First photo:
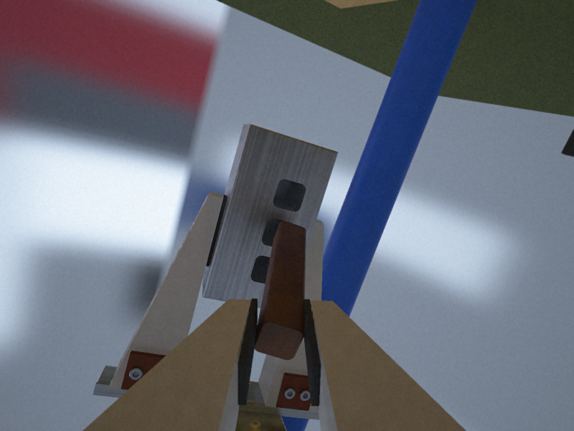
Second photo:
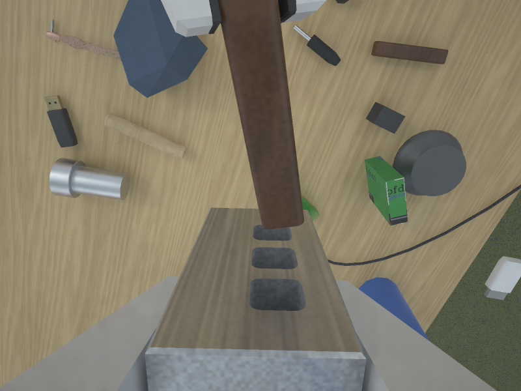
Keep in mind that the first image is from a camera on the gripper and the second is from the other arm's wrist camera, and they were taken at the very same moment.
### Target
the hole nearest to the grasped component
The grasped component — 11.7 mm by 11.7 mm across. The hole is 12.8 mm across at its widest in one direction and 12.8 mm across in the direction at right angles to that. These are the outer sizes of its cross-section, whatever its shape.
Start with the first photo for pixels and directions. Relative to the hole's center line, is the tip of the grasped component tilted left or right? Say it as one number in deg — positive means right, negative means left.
15
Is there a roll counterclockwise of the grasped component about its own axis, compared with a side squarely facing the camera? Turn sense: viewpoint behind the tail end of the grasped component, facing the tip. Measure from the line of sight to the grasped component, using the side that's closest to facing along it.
no
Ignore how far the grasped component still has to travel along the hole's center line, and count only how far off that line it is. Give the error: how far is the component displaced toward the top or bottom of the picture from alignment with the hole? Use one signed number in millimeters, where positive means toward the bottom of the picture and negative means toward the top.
-2.3 mm
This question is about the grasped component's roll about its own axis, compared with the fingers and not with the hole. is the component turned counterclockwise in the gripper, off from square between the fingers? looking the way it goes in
no
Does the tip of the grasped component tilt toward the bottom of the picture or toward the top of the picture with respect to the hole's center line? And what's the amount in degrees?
up, 11 degrees
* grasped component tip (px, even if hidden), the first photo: [289, 235]
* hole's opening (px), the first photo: [277, 233]
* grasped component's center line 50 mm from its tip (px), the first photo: [281, 314]
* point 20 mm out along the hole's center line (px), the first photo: [286, 247]
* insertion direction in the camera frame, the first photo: [-0.20, -0.23, 0.95]
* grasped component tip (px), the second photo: [282, 216]
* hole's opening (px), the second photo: [274, 257]
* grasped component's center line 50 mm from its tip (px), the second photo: [250, 20]
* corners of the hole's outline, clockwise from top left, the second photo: [252, 246], [294, 247], [298, 269], [250, 268]
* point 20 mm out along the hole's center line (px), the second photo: [276, 189]
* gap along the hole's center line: 0.0113 m
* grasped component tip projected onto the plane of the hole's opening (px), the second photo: [280, 252]
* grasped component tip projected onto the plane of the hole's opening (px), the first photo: [284, 228]
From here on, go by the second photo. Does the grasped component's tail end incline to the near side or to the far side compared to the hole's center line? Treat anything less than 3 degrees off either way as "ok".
near side
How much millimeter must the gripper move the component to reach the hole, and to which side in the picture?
1.9 mm to the left
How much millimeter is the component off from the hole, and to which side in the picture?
1.9 mm to the right
